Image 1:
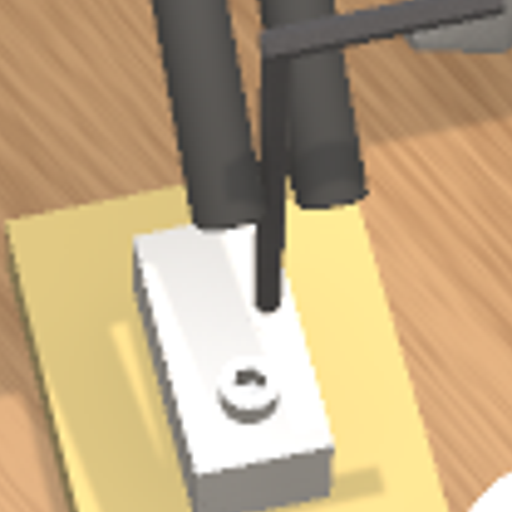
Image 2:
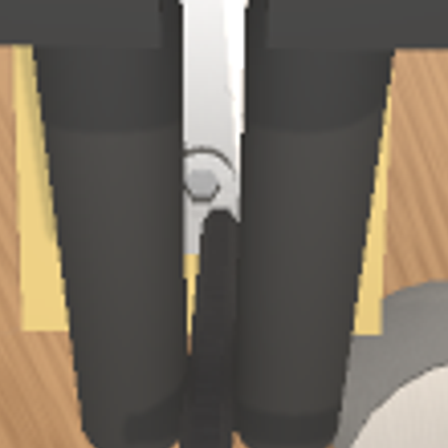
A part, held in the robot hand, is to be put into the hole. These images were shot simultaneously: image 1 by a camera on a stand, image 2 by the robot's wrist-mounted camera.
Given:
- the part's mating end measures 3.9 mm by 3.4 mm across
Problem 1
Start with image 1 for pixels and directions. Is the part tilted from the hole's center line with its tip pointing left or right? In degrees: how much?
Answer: 0°
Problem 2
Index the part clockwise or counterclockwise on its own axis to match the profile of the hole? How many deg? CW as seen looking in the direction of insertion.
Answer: Can't tell exactly from this view: probably between 10° clockwise and 20° counterclockwise. A closer look or another angle would help.
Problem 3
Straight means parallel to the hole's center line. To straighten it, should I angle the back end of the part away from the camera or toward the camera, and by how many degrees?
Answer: Away from the camera, 4 degrees
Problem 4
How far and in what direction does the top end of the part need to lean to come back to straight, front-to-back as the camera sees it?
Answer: 4° away from the camera
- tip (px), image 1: (267, 302)
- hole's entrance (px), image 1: (249, 381)
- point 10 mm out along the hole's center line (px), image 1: (250, 348)
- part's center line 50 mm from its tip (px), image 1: (273, 140)
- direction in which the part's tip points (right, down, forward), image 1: [-0.01, 0.43, 0.90]
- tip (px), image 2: (220, 223)
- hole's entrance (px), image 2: (202, 186)
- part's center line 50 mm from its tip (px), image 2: (208, 412)
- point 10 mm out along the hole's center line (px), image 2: (201, 203)
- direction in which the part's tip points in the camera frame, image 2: [0.02, -0.40, 0.92]
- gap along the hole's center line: 21.5 mm
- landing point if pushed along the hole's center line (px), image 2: (219, 183)
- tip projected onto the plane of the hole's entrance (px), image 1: (264, 376)
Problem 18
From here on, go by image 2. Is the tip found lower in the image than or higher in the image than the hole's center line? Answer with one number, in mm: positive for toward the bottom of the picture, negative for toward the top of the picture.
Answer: -0.3
